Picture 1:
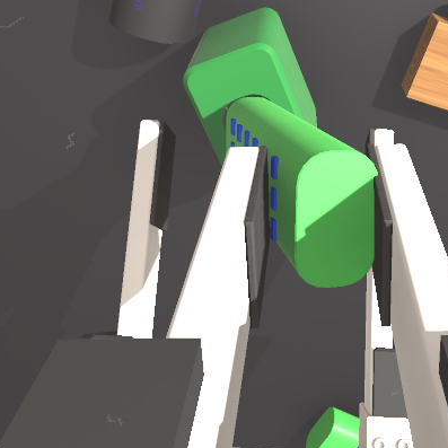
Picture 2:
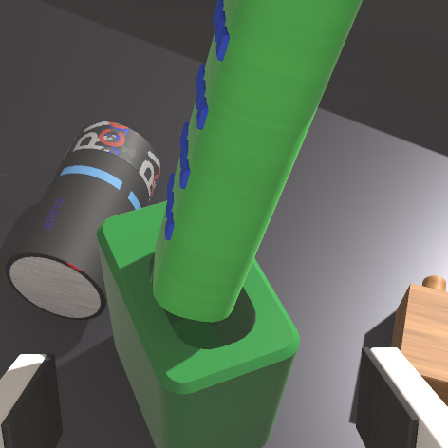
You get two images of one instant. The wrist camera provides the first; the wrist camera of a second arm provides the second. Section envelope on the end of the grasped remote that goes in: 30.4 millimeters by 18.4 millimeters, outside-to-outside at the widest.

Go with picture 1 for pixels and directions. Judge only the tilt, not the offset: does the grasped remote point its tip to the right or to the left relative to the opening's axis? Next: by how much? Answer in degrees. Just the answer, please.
left, 12.4 degrees
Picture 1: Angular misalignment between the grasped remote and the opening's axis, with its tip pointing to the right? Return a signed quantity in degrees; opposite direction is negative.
-12.4
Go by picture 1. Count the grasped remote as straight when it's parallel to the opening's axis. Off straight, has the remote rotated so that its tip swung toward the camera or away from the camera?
Away from the camera
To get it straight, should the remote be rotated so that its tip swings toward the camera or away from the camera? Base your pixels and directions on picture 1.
Toward the camera
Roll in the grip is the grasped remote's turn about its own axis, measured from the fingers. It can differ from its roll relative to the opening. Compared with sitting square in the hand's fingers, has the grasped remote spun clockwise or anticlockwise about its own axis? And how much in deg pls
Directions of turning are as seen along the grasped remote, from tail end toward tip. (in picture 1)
clockwise, 2.8 degrees
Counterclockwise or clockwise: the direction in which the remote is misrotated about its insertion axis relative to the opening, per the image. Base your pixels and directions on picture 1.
clockwise
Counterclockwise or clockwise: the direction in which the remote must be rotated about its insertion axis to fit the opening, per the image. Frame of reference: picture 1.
counterclockwise
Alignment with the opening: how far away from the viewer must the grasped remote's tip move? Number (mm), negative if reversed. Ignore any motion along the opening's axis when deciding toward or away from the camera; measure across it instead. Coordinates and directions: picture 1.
+0.5
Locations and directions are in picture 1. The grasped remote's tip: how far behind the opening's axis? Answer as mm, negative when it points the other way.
-0.5
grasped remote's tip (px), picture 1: x=251, y=139
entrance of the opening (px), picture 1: x=258, y=136
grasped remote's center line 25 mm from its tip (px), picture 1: x=266, y=153
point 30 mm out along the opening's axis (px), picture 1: x=253, y=174
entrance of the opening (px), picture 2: x=200, y=291
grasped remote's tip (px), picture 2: x=192, y=276
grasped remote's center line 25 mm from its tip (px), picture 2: x=224, y=182
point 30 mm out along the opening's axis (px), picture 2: x=205, y=200
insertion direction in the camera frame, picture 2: [-0.02, 0.53, 0.85]
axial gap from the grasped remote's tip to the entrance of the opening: 4.8 mm
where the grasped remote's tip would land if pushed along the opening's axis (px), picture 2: x=192, y=288
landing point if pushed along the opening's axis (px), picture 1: x=252, y=134
